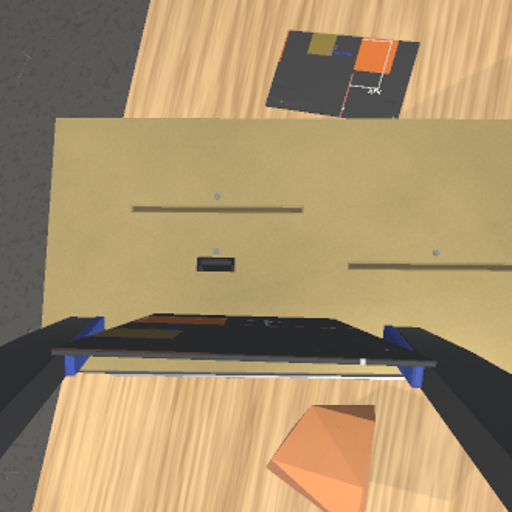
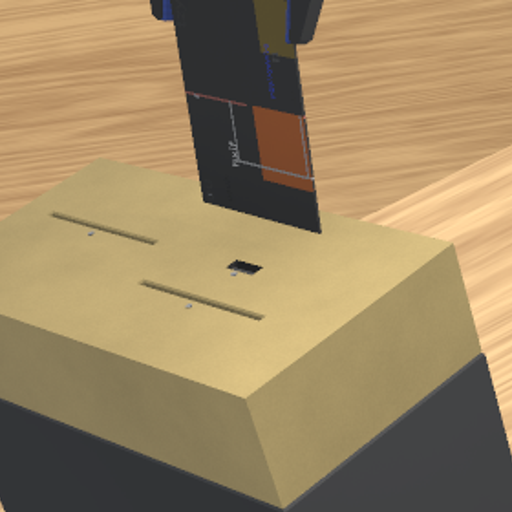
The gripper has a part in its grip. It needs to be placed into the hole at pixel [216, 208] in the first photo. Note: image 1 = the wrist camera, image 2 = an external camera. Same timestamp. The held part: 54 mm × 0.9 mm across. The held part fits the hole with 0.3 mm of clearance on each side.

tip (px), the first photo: (244, 317)
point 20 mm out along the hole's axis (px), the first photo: (213, 186)
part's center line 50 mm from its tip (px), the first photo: (243, 333)
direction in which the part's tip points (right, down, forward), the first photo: [0.02, -0.02, 1.00]
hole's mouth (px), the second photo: (199, 299)
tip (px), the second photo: (260, 217)
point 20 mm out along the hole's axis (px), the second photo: (178, 239)
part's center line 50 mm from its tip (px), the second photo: (235, 53)
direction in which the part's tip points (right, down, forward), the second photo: [0.13, 0.87, 0.47]
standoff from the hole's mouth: 5 mm
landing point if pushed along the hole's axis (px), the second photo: (265, 232)
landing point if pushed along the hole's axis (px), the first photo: (243, 319)

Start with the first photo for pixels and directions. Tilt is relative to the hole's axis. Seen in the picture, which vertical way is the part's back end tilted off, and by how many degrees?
Down, 10°

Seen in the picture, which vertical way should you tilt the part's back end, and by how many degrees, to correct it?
Up, 10°

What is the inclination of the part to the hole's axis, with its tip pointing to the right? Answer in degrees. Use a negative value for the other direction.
0

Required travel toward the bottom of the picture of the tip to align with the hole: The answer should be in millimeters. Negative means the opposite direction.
-36

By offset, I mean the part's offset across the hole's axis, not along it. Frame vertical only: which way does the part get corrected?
Toward the top

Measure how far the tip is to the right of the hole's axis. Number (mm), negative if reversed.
9

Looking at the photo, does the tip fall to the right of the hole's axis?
yes

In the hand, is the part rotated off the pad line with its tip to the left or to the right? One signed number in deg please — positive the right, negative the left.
0

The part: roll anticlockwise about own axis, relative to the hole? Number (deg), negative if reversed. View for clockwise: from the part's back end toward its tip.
-1

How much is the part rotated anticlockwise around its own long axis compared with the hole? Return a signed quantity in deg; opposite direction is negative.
-1
